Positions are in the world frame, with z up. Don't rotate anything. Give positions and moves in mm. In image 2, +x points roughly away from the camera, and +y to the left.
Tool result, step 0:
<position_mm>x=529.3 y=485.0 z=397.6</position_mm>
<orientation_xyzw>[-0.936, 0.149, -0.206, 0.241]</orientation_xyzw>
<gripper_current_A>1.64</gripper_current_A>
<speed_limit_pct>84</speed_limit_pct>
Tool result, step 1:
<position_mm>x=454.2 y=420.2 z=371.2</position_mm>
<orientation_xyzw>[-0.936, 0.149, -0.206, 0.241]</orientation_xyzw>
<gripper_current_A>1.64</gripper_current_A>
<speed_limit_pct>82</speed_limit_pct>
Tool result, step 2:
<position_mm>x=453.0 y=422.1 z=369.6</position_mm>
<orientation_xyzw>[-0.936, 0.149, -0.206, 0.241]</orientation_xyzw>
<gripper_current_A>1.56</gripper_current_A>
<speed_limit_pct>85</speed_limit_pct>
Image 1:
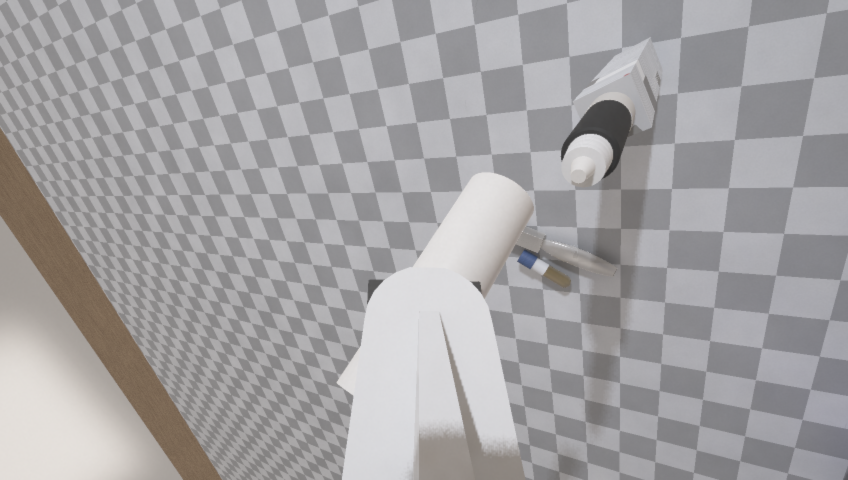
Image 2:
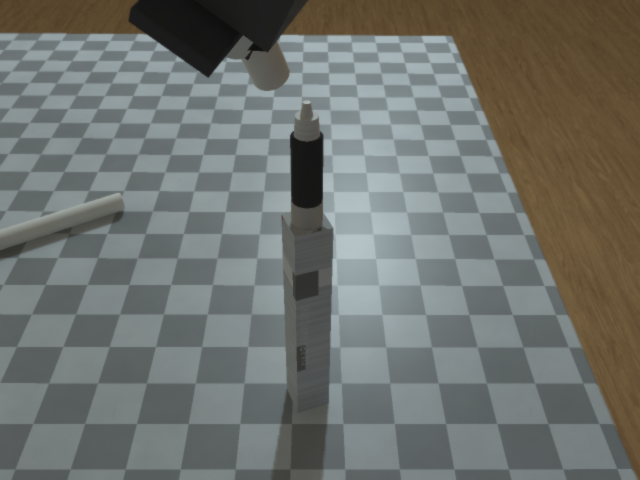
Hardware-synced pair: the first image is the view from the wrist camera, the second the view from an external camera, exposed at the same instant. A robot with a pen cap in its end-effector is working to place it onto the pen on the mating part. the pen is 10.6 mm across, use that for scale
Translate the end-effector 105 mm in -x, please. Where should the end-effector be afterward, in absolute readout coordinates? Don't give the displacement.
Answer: x=348.0 y=422.1 z=369.6
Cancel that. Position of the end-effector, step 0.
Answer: x=529.3 y=485.0 z=397.6
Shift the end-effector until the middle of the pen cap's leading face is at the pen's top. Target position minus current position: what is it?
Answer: x=1.2 y=-13.5 z=-11.2
